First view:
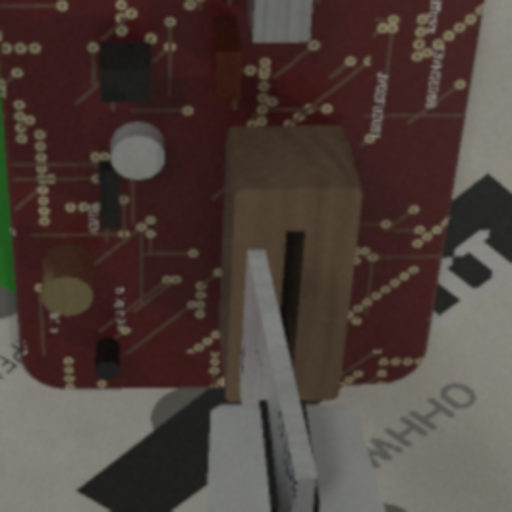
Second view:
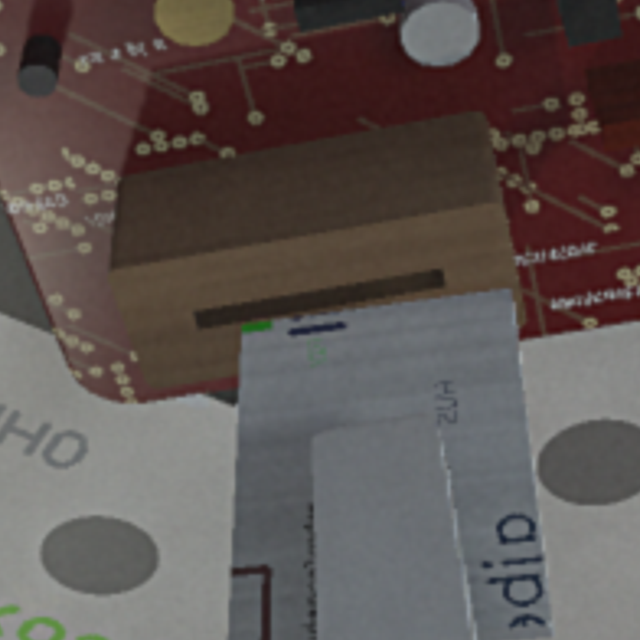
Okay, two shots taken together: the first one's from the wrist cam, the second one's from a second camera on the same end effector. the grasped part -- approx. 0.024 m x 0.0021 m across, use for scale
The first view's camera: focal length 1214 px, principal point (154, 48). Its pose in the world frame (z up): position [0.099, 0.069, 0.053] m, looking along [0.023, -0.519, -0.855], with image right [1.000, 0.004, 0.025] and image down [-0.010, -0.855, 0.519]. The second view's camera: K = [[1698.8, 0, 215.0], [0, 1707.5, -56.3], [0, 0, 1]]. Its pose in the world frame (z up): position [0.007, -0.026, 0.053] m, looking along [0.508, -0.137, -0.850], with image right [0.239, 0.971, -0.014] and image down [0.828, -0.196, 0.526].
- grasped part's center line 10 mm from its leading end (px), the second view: (380, 404)
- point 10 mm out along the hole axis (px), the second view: (322, 377)
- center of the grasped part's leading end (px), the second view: (376, 313)
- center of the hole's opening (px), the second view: (318, 299)
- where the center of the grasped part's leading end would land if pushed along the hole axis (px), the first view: (244, 266)
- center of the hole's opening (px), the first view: (290, 301)
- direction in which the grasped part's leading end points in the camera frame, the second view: [0.05, -0.59, 0.81]
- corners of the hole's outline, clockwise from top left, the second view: (192, 311), (442, 268), (446, 287), (198, 329)
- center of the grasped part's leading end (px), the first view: (251, 319)
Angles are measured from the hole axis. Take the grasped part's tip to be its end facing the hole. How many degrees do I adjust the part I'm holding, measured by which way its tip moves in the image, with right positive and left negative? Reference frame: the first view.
3°
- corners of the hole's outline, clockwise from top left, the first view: (286, 231), (305, 230), (293, 366), (275, 366)
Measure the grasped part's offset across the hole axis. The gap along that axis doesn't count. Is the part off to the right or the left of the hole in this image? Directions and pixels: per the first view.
The left
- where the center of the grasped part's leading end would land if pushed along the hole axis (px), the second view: (369, 238)
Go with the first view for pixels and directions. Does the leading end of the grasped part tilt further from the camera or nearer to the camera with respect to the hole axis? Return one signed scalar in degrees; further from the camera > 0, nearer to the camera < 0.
-3
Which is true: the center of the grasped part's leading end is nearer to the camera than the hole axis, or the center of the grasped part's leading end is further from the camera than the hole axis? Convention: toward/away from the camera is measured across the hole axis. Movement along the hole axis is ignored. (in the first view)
nearer
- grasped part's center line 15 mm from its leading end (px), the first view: (270, 417)
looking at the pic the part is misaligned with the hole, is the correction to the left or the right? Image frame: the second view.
to the left
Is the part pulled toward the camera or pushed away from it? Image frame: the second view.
pulled
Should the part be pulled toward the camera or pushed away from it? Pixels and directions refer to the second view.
pushed
